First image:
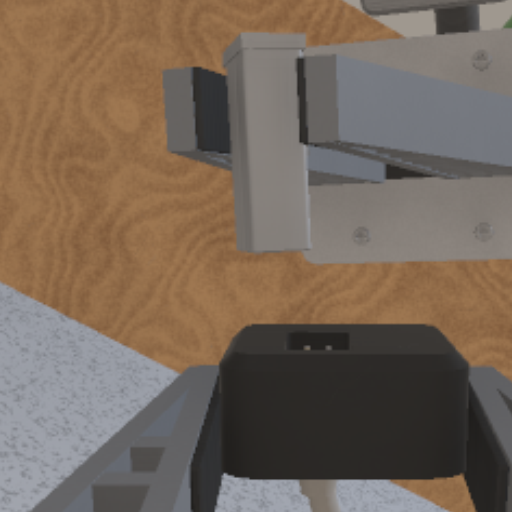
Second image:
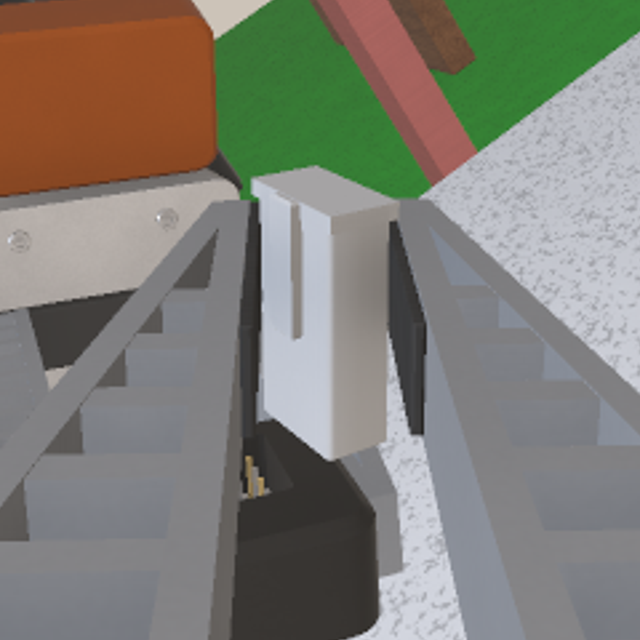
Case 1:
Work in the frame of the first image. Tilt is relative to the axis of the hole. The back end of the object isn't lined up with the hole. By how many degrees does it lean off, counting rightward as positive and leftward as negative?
-3°
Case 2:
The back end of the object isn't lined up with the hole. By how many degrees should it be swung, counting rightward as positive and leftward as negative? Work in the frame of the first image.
+3°
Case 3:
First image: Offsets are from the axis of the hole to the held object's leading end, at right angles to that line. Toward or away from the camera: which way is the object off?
Away from the camera
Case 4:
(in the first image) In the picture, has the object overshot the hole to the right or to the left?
It has overshot to the left.
